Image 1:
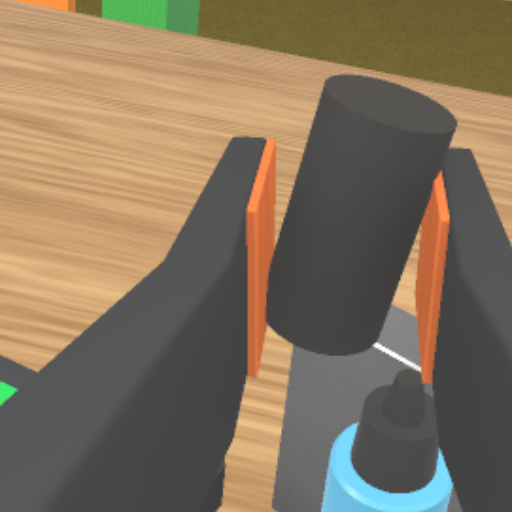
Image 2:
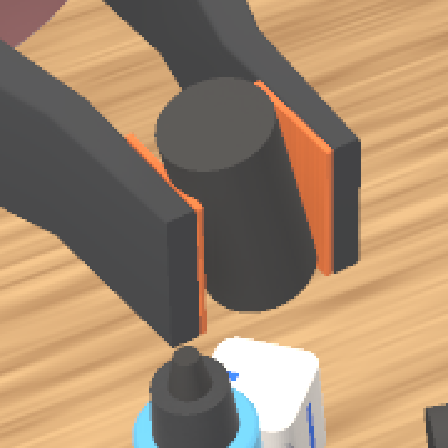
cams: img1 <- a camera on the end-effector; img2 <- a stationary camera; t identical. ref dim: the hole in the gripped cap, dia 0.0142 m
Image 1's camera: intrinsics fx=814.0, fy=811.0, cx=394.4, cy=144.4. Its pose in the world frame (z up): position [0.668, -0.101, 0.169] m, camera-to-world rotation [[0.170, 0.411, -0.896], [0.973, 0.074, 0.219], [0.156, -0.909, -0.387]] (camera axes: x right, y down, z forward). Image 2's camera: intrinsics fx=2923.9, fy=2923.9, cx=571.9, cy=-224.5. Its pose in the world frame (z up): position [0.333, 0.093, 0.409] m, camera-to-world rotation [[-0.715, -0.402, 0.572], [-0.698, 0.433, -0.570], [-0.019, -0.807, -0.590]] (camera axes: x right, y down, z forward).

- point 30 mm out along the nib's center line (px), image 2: (164, 205)
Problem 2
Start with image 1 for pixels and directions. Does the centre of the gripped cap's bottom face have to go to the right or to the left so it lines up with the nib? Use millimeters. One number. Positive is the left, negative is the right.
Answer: -13.6
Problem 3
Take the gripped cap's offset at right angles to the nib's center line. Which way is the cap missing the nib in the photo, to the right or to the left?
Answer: It's missing it to the left.
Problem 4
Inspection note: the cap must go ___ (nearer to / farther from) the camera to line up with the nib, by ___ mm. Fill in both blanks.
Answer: Farther from, 1.9 mm
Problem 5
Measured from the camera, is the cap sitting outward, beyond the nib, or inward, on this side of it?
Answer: Inward
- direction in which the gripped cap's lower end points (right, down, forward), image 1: [-0.30, 0.89, 0.35]
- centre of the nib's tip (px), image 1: (410, 378)
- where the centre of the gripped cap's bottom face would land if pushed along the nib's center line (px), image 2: (265, 310)
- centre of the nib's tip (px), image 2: (186, 355)
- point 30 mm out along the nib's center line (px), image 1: (449, 188)
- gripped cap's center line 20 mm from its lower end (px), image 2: (232, 178)
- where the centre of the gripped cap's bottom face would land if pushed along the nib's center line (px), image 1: (312, 369)
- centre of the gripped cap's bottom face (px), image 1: (320, 316)
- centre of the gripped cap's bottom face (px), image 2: (260, 266)
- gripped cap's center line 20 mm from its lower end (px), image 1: (363, 186)
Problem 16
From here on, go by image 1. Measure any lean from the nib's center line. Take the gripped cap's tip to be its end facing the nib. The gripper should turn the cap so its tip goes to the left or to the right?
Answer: So the tip goes to the right.
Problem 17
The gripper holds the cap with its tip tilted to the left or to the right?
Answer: The tip is tilted to the left.
